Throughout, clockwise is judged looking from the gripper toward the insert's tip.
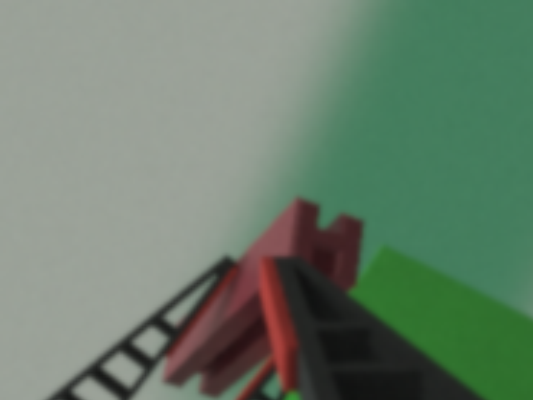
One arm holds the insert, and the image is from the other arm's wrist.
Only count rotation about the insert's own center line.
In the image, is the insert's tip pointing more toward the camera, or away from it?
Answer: toward
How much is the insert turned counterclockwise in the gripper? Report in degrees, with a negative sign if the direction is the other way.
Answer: -22
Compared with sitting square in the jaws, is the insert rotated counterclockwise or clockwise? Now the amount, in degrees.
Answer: clockwise, 22°
